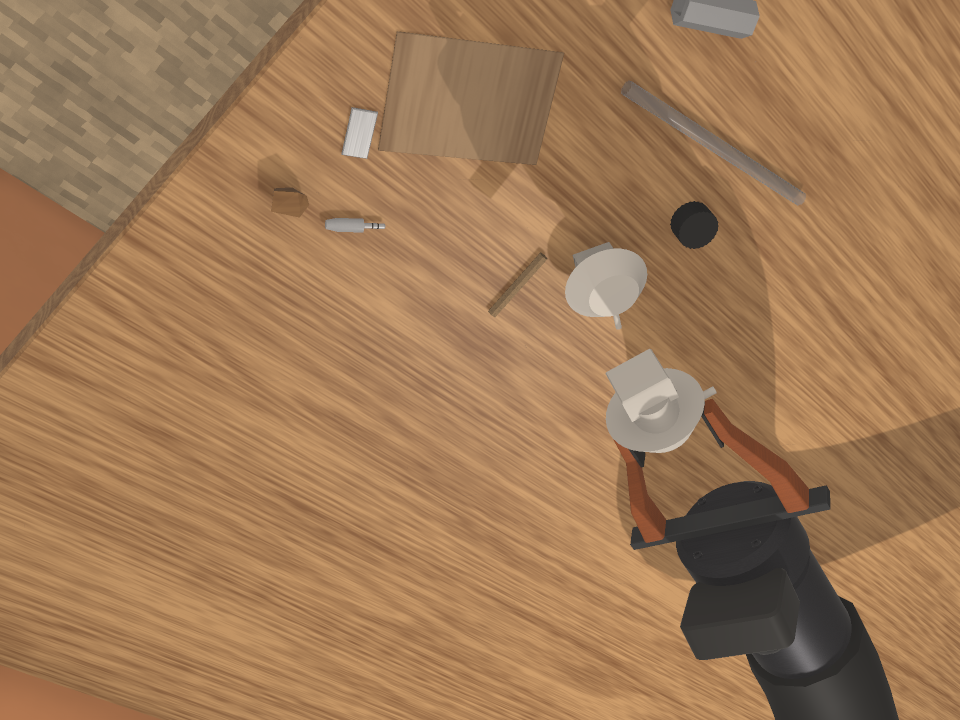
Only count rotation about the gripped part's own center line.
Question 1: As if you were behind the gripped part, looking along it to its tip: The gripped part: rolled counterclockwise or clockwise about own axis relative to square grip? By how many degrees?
25 deg clockwise
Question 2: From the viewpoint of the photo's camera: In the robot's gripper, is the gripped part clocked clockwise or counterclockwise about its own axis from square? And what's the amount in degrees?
25 deg counterclockwise
